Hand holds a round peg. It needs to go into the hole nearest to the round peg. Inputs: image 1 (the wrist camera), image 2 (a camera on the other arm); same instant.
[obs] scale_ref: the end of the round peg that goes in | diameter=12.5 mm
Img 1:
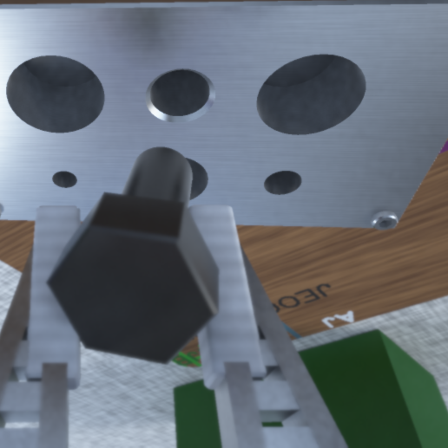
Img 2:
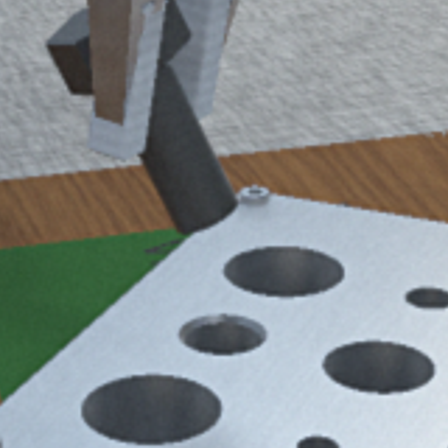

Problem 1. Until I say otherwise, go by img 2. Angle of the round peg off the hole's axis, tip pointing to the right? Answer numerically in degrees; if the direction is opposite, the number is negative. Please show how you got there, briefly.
Tip at (207, 215)
20 mm back along its center line: (159, 120)
If it were straight, that would be at (207, 110)
The difference has a component of 48.4 px to the left
At about 5.72 px/mm, that's 48.4 / 5.72 = 8.5 mm
Its back end leans asin(8.5 / 20) = 25° that way, so its tip points to the right
Answer: +25

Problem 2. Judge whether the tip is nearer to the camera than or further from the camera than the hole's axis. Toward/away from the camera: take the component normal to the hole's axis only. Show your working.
Img 2: tip at (207, 215), hole at (222, 334)
Img 1: tip at (161, 174), hole at (180, 97)
Let g be the gap along the axis, d the offset away from img 2's camera, and s the offset to the right in img 2
s ≈ -2.8 mm
In img 2 it looks 21.3 mm out along the axis: 0.89 g + 0.46 d = 21.3
In img 1 it looks -5.4 mm across the axis (right is positive): 0.97 d + 0.25 s = -5.4
Solving: g = 26.4 mm, d = -4.8 mm
Answer: nearer
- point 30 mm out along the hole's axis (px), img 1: (190, 189)
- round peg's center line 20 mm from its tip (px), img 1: (149, 221)
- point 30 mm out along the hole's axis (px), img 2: (223, 187)
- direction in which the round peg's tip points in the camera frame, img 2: [0.44, 0.83, 0.35]
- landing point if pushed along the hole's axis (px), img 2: (207, 346)
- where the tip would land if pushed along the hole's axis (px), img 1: (157, 95)

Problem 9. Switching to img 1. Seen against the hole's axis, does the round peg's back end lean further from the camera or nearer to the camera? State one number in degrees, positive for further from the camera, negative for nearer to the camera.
-24
